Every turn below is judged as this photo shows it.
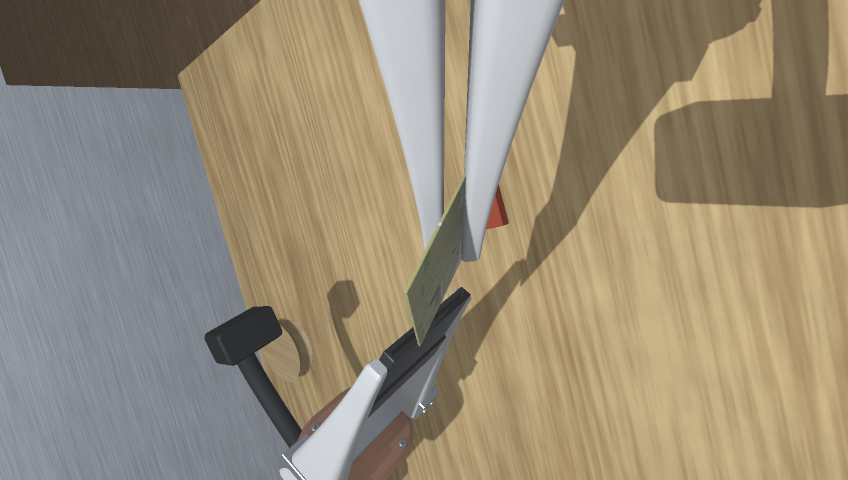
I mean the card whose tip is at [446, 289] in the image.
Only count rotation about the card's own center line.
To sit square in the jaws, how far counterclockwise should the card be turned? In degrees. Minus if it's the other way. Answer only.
26
